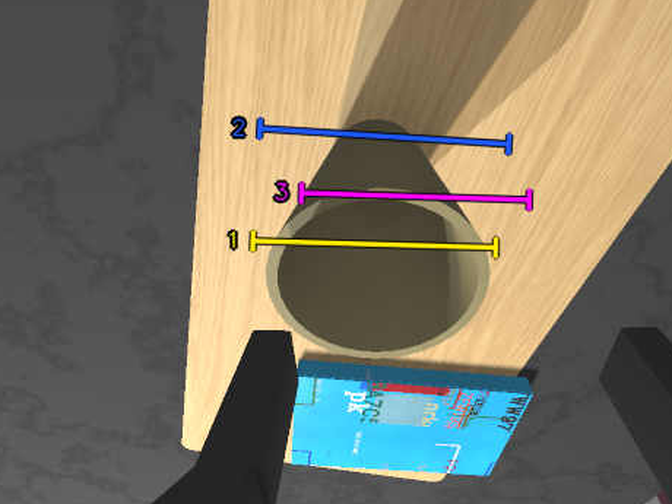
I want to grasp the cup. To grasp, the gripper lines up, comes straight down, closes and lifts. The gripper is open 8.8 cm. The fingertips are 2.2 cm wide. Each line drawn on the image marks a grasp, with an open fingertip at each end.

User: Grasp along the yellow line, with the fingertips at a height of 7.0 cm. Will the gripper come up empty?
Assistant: No
